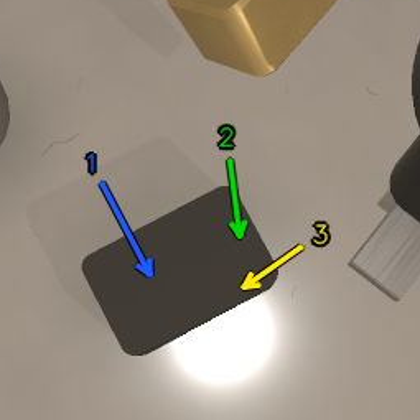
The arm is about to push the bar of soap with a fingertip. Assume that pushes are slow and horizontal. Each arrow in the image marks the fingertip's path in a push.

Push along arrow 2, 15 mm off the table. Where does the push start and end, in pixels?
From (229, 160) to (239, 236)

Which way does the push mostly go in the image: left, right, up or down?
down

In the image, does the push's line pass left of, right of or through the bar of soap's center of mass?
Right of it

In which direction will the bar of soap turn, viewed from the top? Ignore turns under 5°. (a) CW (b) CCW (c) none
a
